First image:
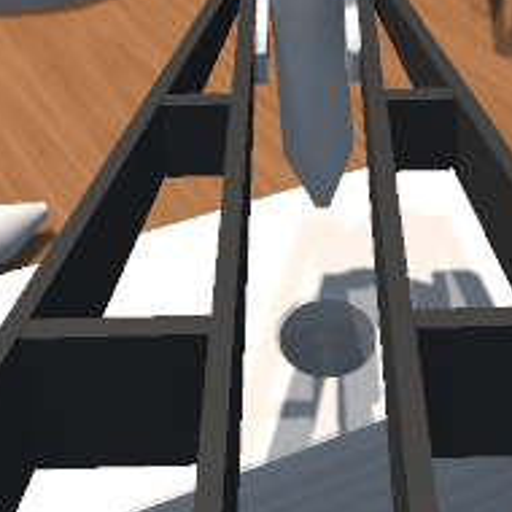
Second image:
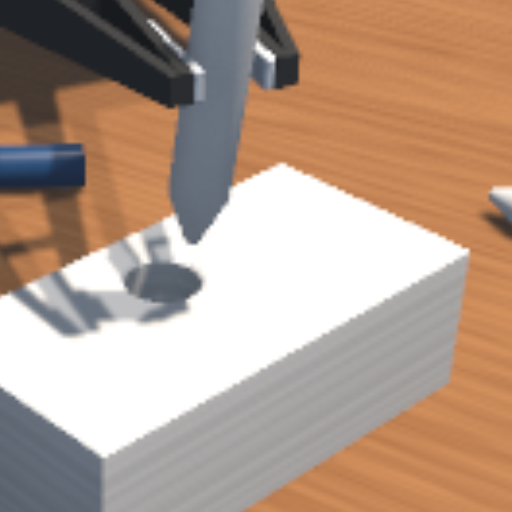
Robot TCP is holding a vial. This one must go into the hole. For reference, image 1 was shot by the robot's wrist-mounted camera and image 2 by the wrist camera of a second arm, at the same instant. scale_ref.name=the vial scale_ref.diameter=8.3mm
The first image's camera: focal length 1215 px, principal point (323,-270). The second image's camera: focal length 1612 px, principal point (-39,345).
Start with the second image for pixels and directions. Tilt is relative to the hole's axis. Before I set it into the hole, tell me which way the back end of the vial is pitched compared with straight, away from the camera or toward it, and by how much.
Toward the camera by 3°

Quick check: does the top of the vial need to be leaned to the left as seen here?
Yes.

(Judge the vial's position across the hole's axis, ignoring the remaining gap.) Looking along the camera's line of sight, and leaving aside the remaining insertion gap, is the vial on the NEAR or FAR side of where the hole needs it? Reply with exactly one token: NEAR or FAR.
NEAR

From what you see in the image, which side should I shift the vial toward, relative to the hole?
The left
